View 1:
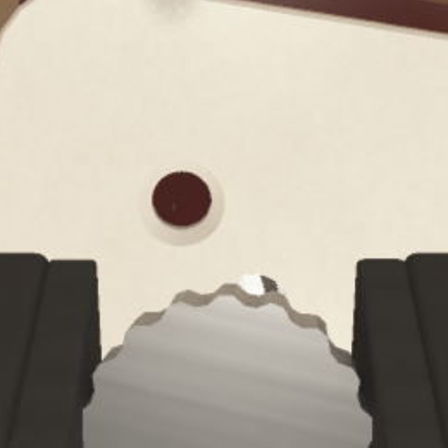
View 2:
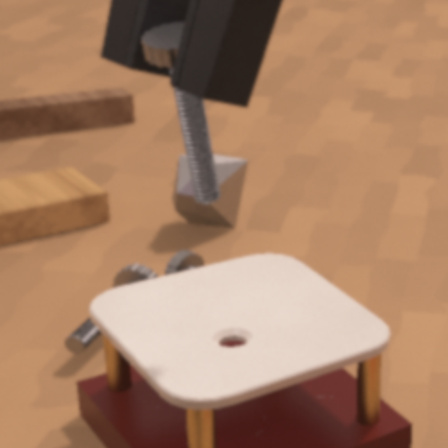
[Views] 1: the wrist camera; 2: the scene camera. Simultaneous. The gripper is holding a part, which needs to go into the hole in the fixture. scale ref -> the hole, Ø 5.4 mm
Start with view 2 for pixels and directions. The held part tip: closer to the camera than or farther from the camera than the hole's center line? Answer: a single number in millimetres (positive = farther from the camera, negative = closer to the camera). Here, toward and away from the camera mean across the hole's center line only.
5
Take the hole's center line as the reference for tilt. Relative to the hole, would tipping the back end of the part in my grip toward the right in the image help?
Yes
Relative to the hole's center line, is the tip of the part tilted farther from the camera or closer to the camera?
farther
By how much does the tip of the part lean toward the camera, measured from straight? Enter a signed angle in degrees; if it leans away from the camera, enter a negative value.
-9°
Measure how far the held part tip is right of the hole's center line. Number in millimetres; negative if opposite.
-4
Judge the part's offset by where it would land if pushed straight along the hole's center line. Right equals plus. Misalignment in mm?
-4 mm
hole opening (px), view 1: (181,203)
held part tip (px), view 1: (254,310)
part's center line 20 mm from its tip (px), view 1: (240,376)
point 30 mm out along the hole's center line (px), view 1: (166,325)
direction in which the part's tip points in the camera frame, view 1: [0.05, 0.10, 0.99]
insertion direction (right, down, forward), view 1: [-0.02, -0.08, 1.00]
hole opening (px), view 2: (232,337)
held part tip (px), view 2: (208,197)
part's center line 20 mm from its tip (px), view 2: (190,104)
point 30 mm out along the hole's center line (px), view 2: (227,198)
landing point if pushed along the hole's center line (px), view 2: (213,327)
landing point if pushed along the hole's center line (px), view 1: (246,199)
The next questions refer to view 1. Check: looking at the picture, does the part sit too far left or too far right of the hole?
Too far right
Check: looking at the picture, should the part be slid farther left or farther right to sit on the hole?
Farther left
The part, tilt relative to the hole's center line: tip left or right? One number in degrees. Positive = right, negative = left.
4
